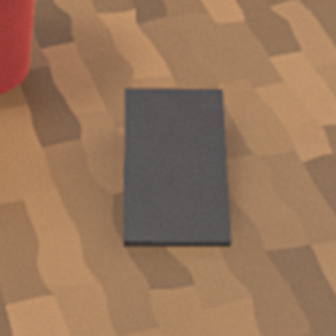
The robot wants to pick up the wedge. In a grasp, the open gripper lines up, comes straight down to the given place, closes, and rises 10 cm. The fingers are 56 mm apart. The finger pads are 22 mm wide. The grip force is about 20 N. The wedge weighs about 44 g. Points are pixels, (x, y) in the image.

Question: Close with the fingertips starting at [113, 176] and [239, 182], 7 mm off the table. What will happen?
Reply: It's held firmly, and lifts cleanly.
